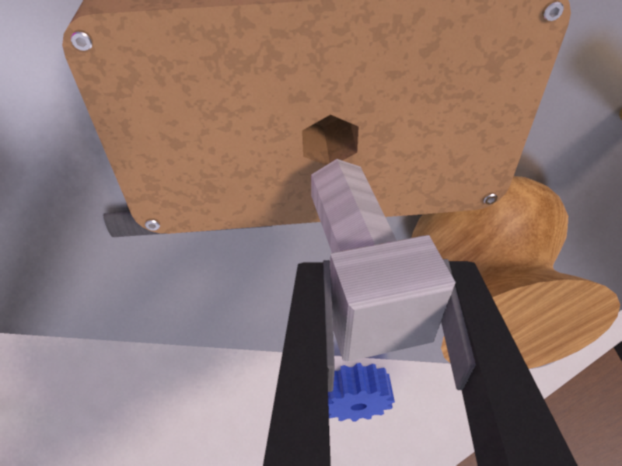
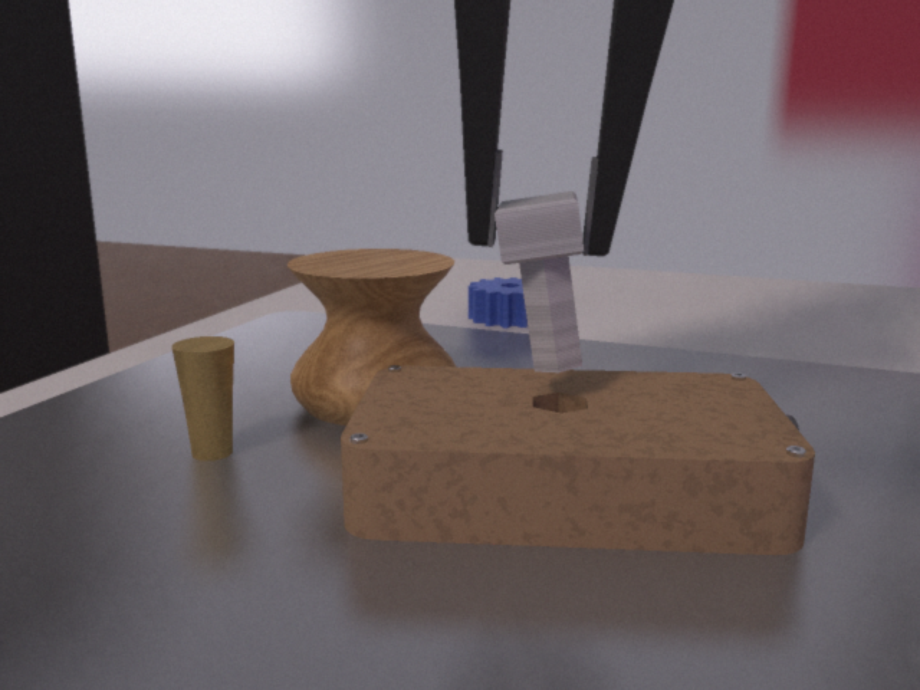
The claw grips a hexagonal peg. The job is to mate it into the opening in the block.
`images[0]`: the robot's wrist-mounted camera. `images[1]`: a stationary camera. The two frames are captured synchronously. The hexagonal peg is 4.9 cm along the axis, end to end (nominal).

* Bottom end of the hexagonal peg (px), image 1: [335, 181]
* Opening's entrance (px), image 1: [330, 141]
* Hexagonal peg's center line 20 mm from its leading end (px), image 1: [356, 232]
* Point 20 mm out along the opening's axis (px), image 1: [338, 188]
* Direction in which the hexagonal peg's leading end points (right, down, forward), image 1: [-0.24, -0.71, 0.66]
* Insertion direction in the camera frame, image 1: [-0.08, -0.73, 0.68]
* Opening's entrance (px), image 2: [559, 402]
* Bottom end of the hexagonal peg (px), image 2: [558, 364]
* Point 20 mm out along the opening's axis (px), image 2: [562, 336]
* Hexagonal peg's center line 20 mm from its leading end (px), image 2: [549, 299]
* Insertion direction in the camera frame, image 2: [0.00, 0.96, 0.27]
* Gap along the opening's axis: 9.5 mm
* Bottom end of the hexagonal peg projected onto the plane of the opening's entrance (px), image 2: [557, 394]
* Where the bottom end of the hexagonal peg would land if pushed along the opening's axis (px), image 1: [332, 160]

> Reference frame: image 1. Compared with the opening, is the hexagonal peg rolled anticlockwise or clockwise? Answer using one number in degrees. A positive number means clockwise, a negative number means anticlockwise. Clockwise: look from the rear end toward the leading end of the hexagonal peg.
2

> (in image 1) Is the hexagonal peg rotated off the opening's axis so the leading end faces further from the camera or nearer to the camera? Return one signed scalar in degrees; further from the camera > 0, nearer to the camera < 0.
-2

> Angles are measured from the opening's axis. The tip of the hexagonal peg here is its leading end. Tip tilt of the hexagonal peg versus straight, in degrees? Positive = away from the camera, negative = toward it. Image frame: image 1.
-2°

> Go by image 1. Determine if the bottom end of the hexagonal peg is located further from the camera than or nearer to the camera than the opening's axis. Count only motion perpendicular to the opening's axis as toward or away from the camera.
Further

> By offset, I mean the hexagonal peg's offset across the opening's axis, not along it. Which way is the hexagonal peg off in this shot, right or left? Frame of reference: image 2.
It's off to the left.

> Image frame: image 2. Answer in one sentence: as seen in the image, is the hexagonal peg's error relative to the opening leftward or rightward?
Its error is leftward.

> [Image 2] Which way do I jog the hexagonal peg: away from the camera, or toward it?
toward
